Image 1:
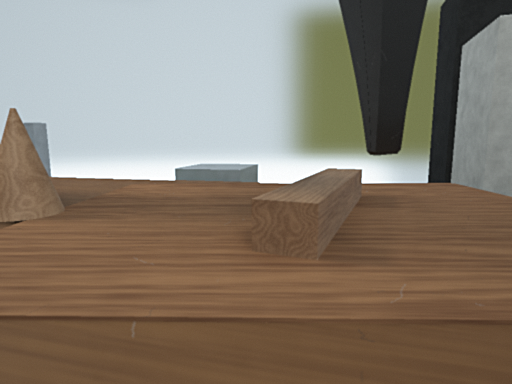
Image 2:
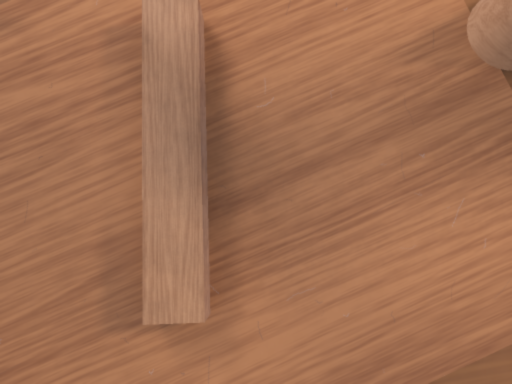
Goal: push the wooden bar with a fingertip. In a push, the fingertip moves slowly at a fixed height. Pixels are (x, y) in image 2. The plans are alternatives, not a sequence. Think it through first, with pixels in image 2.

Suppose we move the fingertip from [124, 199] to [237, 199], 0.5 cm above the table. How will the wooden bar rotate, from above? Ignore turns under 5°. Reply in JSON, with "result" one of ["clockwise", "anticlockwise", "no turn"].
Center of mass: [176, 156]
Looking along the push, its line passes 2.7 cm right of the center of mass.
Pushing on the right turns it counterclockwise.
Answer: {"result": "anticlockwise"}

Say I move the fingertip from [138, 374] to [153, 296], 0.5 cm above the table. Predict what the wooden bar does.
Center of mass: [176, 156]
The line of the push goes through the center of mass.
That leaves almost no lever to turn it.
Answer: It slides along with almost no turn.
